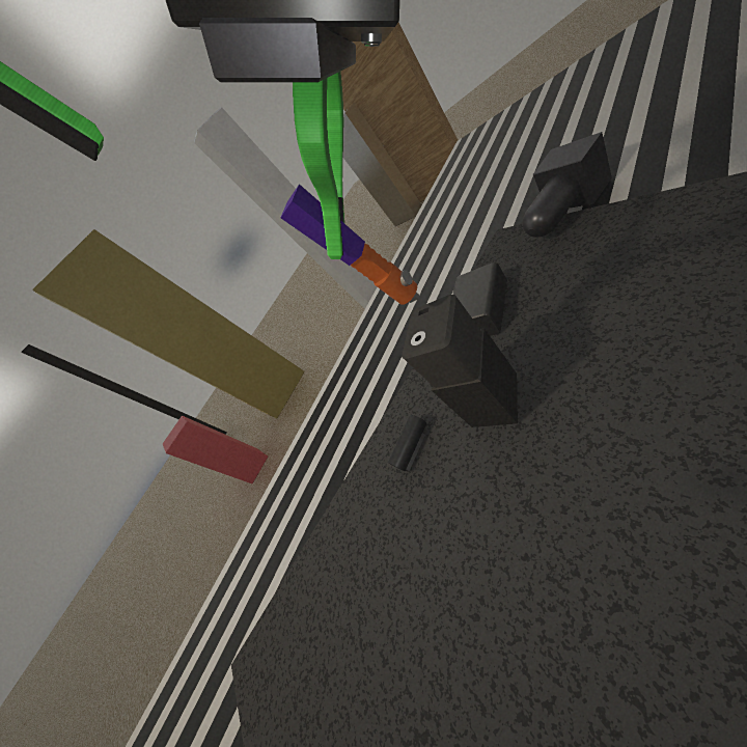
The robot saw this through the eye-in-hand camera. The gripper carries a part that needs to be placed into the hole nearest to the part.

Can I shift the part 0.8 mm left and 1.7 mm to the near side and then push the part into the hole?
No. That move goes the wrong way. Tilt the part's top 9.4 degrees right and 2.6 degrees to the far side, pivoting on its lower end. Roll it 2.3 degrees counterclockwise, as seen from its top. Move the part 0.8 mm left and 1.7 mm to the far side. Then push it straight in.
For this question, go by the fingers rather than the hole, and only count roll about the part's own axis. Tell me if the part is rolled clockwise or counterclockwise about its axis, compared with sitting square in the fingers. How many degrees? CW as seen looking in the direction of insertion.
Hard to tell from this view: probably between 28.0 degrees clockwise and 15.0 degrees counterclockwise. I'd look again from closer, or from another side.
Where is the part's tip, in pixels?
x=414, y=298
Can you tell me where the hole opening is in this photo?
x=423, y=311
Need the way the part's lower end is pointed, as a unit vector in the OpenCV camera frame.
[0.75, 0.38, 0.54]
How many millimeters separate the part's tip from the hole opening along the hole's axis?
10.1 mm
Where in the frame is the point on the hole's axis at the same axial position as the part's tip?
x=412, y=298
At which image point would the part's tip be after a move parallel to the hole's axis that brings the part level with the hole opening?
x=425, y=311
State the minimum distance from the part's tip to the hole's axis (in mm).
1.8 mm
